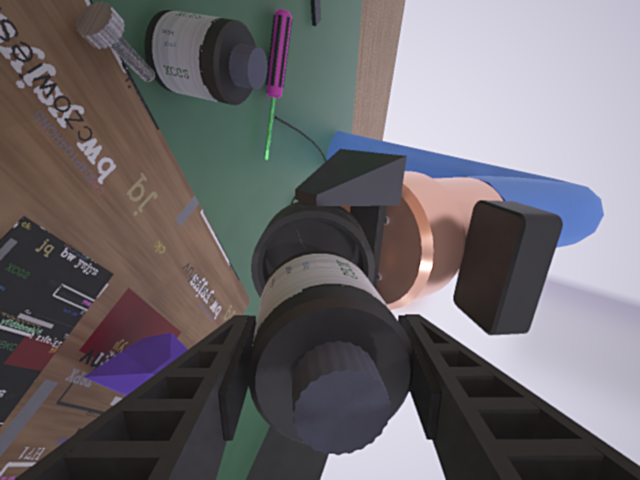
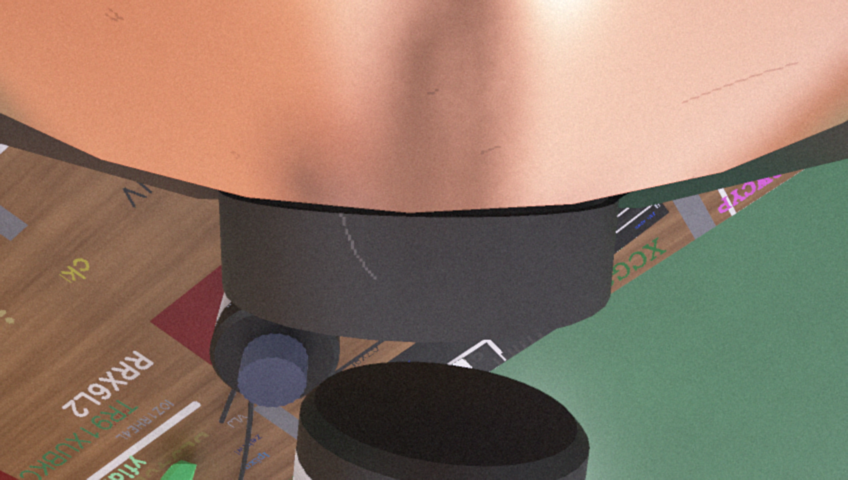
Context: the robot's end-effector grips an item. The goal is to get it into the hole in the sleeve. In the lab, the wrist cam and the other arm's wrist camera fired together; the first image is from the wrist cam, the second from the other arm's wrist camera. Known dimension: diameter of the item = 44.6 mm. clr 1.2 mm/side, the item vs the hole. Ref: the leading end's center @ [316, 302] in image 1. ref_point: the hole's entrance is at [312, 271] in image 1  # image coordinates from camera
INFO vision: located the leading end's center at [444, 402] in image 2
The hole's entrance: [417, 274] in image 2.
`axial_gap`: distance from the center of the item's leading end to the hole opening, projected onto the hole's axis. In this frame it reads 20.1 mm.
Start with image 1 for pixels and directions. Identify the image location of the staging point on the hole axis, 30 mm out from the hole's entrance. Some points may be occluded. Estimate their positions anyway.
[311, 302]

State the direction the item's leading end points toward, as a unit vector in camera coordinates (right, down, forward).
[-0.11, -0.22, 0.97]

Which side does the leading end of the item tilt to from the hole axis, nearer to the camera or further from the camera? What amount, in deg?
further, 4.5°

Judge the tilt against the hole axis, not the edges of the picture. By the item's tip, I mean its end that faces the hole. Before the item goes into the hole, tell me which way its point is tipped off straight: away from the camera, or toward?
Away

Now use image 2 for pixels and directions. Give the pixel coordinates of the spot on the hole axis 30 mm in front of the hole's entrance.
[413, 451]

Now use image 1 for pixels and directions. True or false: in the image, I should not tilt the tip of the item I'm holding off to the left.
True

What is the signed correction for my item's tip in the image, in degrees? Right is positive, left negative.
6.0°

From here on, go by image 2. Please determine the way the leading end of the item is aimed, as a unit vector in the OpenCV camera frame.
[0.10, -0.99, -0.09]

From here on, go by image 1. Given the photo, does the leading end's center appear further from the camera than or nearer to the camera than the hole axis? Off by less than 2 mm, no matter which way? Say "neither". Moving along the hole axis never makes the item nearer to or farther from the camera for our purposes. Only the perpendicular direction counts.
further

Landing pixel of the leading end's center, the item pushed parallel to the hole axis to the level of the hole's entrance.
[316, 281]

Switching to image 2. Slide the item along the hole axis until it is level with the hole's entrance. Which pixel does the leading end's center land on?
[448, 278]

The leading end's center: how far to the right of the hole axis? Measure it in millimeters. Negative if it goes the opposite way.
5

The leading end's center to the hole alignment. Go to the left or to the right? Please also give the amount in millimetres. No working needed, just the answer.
left, 5 mm

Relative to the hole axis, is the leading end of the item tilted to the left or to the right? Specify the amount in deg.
right, 4.5°
